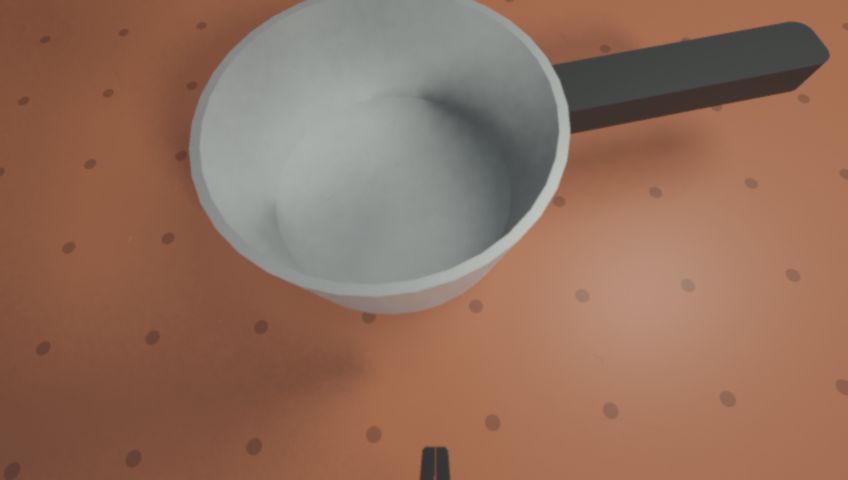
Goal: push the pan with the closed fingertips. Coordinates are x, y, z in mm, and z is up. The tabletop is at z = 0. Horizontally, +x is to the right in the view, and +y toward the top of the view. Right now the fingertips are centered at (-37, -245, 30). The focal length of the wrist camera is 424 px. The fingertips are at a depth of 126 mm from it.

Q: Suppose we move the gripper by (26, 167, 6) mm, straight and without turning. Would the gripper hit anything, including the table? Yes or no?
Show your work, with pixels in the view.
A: Path of the gripper's tip: (435, 450) to (490, 24)
Height above the table: 30 mm to 37 mm
After 48 mm, a finger hits the pan at (446, 291).
Answer: Yes

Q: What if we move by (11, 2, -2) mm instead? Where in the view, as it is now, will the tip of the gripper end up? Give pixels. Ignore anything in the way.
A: (471, 442)
